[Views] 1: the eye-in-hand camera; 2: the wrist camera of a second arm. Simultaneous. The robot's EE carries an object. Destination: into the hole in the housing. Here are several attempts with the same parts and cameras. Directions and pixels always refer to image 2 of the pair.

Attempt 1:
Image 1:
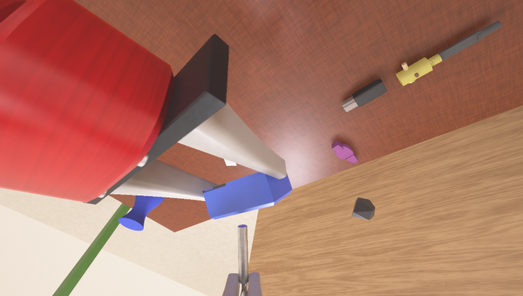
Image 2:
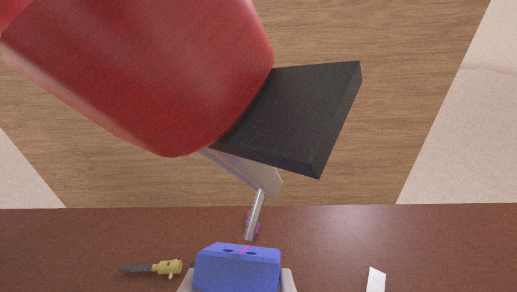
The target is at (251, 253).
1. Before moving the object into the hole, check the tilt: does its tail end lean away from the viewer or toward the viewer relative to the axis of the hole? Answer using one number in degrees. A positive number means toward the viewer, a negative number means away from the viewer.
11

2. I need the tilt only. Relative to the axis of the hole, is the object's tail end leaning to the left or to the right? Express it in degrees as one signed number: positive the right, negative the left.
12

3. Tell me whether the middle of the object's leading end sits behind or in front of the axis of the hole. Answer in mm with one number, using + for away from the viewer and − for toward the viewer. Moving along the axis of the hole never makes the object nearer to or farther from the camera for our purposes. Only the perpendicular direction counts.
-2.1
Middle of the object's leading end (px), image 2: (247, 239)
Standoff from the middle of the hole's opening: 6.6 mm

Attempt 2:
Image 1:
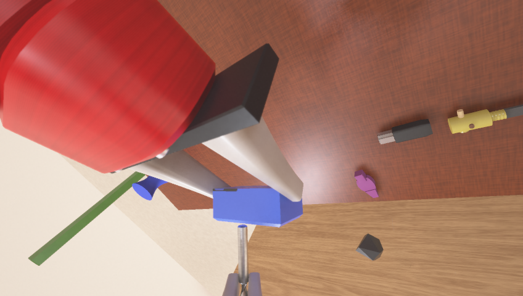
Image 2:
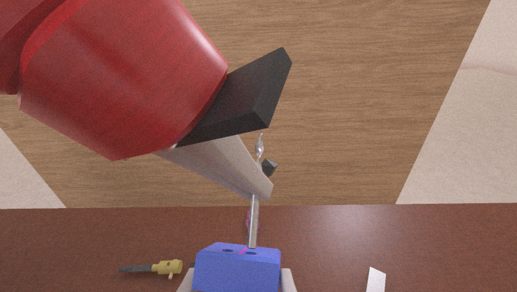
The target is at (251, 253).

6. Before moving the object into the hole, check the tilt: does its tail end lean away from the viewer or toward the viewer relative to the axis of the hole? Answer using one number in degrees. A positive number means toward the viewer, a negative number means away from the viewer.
0

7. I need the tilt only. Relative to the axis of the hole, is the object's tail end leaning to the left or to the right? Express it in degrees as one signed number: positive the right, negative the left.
0

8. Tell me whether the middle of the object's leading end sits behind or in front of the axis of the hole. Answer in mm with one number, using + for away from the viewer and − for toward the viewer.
0.2
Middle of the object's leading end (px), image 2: (251, 248)
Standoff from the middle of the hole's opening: 2.4 mm

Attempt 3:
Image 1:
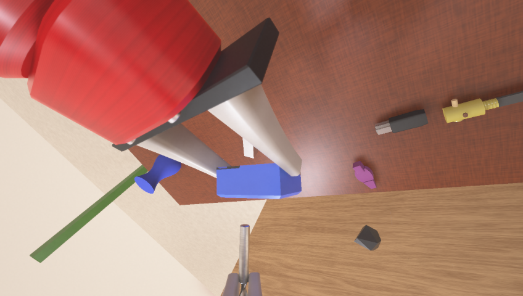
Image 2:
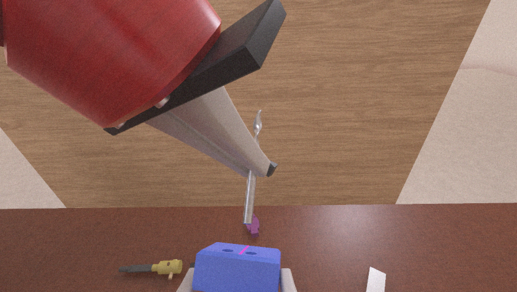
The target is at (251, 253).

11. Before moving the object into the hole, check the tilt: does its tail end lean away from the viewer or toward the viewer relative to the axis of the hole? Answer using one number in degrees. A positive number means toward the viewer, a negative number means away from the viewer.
3

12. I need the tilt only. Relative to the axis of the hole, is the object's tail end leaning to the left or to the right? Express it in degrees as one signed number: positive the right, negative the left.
1

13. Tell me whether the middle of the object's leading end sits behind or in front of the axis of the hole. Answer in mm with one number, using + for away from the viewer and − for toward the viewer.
-3.1
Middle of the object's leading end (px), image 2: (247, 223)
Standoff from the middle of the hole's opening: 13.9 mm

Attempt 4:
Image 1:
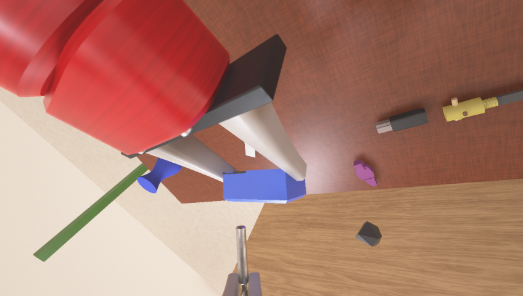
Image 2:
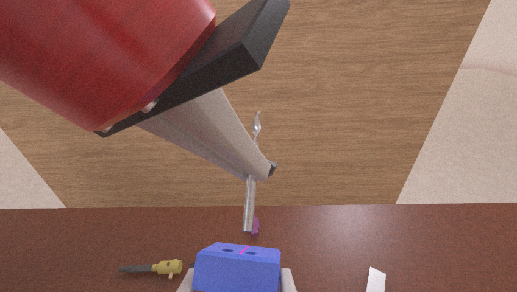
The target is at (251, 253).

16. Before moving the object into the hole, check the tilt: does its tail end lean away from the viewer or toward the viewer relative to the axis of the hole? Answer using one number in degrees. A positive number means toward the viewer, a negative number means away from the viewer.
-2

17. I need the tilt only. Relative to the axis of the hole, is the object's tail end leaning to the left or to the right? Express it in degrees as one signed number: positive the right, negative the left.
0

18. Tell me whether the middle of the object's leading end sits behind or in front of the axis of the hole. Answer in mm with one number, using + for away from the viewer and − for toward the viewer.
-10.8
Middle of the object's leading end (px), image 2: (247, 231)
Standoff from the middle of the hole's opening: 11.4 mm

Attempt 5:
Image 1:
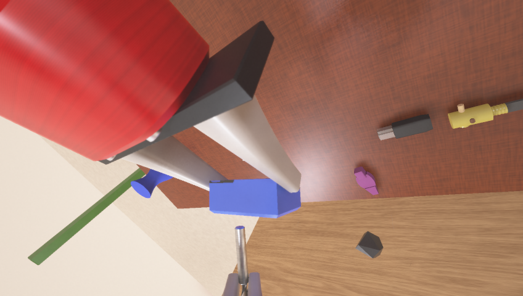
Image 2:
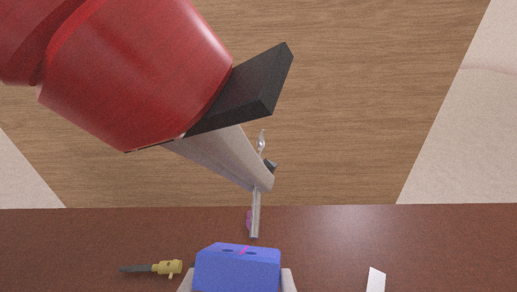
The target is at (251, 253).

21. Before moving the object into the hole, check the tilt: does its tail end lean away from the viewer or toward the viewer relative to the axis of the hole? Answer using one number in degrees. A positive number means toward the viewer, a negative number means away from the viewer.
-4

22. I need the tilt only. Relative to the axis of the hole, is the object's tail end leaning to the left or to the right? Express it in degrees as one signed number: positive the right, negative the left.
0

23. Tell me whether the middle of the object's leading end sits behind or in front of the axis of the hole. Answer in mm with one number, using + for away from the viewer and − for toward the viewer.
1.0
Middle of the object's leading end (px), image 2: (253, 237)
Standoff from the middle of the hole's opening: 7.0 mm
